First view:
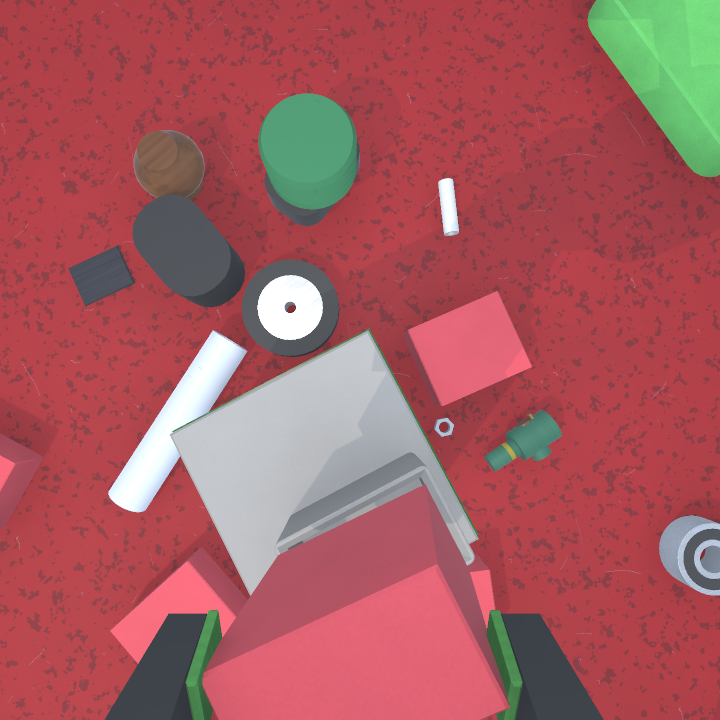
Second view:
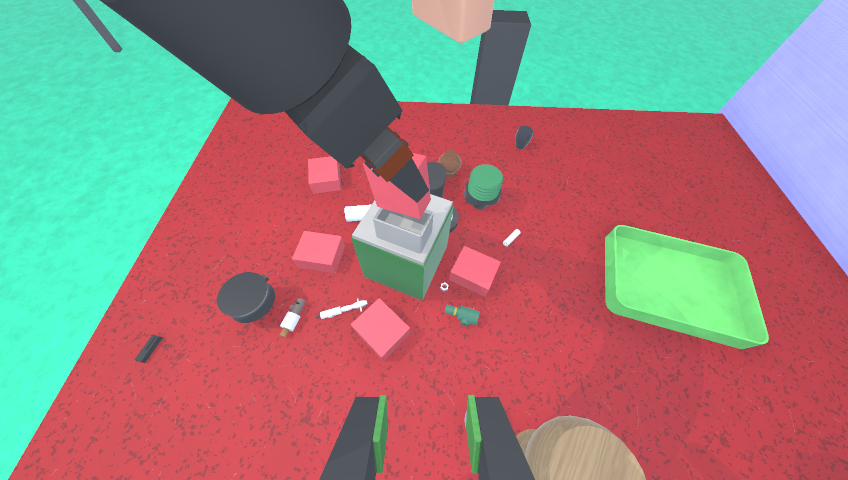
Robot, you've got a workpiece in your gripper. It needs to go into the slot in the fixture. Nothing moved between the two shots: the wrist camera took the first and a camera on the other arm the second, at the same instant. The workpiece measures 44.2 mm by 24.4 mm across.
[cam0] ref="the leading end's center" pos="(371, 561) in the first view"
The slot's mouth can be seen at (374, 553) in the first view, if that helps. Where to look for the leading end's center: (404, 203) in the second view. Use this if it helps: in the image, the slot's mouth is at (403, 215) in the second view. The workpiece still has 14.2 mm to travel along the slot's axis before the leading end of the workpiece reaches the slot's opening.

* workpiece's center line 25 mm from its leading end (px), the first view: (363, 607)
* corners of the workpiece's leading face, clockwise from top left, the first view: (281, 555), (424, 486), (465, 567), (320, 634)
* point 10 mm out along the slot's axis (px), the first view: (376, 565)
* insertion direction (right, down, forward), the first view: [0.00, 0.06, 1.00]
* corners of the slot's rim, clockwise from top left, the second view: (388, 198), (429, 213), (419, 233), (376, 217)
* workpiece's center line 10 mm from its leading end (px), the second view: (402, 196)
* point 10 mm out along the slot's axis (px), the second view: (402, 208)
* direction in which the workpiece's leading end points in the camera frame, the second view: [0.08, 0.56, 0.82]
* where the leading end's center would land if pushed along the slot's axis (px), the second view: (404, 212)
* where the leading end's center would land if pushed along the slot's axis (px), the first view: (370, 544)
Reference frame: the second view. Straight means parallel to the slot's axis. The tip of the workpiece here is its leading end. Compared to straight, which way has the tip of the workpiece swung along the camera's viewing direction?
Toward the camera
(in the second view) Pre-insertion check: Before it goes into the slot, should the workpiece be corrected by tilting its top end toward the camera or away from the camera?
Its top end should be tilted 3° toward the camera.
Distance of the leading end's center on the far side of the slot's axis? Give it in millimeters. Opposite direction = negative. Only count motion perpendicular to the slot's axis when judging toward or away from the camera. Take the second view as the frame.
2.5
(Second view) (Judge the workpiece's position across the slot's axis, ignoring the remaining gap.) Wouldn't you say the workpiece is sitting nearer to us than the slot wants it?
No
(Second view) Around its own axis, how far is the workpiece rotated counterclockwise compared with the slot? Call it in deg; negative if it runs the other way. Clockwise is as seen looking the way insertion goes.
-1
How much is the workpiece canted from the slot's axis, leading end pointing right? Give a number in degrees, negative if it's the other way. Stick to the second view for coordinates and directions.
6
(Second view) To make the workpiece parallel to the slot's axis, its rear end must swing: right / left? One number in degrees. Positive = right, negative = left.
6
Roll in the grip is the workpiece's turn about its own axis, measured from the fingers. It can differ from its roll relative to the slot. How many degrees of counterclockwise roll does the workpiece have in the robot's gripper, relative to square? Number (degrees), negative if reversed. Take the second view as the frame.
27
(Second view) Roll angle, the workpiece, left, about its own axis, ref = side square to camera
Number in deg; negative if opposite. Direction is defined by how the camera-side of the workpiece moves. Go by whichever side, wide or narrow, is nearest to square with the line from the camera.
35
